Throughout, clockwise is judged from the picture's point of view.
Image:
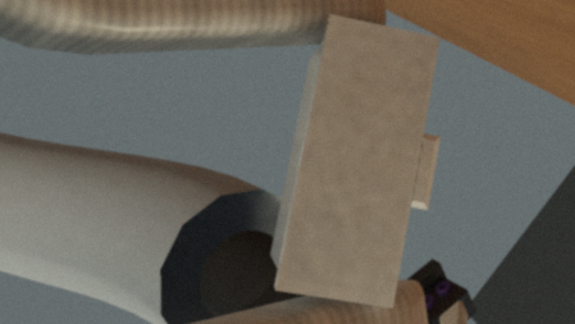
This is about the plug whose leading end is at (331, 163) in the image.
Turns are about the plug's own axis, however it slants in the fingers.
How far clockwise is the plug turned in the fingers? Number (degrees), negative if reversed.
18
